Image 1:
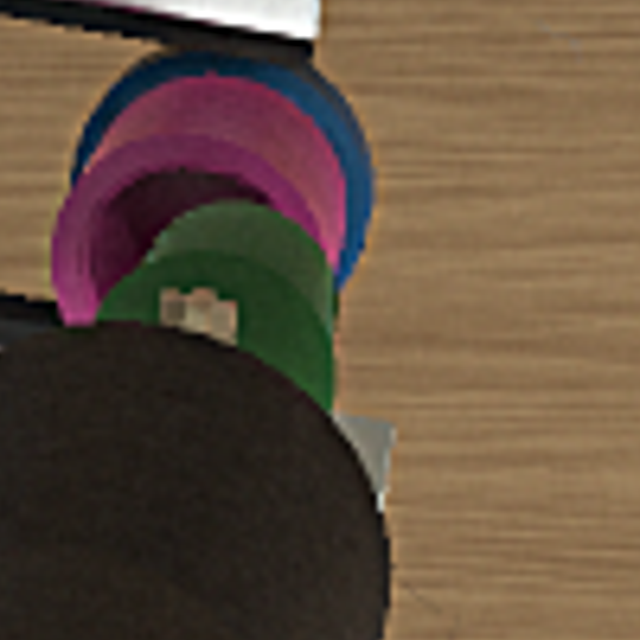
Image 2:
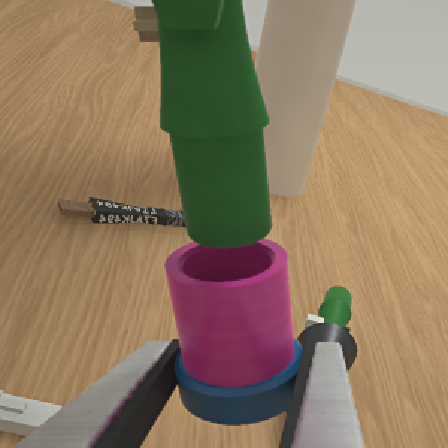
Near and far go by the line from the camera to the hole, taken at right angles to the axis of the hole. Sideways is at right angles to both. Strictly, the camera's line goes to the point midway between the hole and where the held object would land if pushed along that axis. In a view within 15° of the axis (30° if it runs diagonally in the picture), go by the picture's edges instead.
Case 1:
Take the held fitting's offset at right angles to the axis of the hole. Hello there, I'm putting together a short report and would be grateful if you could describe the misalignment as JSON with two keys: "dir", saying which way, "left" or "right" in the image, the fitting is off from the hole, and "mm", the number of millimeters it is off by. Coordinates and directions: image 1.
{"dir": "right", "mm": 4}

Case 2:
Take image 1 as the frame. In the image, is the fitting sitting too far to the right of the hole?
Yes
